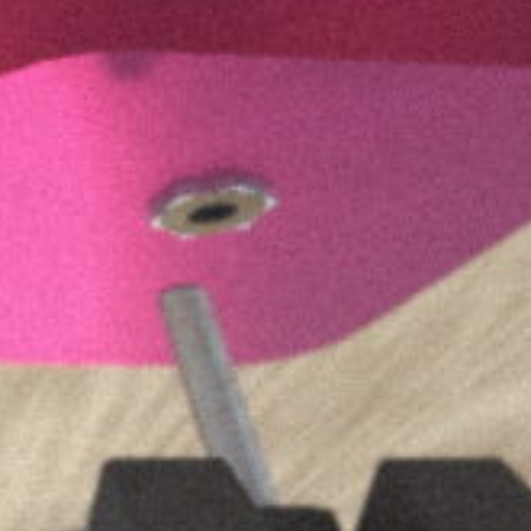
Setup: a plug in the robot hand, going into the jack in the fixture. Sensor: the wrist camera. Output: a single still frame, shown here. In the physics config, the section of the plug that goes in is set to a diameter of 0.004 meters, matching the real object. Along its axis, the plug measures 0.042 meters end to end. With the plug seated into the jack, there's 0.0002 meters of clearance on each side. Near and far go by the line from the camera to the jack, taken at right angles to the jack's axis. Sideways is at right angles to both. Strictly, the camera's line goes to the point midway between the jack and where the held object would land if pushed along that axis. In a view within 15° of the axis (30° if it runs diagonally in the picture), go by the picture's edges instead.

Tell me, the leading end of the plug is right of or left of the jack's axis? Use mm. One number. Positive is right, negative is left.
-4.6
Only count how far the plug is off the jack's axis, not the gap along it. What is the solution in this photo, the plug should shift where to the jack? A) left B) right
B
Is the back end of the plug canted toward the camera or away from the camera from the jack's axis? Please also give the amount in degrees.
away, 3 deg
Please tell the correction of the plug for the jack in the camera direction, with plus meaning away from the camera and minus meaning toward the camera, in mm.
+7.7 mm
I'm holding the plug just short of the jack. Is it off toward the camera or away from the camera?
It's off toward the camera.
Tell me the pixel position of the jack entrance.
[212, 213]
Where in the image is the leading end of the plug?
[179, 288]
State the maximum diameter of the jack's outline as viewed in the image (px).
53 px
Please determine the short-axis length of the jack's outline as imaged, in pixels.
19 px
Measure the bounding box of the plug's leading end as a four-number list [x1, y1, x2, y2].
[161, 282, 197, 294]
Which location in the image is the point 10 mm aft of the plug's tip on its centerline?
[219, 411]
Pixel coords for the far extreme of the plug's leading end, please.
[181, 293]
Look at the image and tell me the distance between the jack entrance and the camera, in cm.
14.6 cm
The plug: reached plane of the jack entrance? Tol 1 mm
no
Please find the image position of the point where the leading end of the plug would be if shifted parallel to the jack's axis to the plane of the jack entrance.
[145, 191]
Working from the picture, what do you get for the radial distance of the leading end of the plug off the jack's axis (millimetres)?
9.0 mm
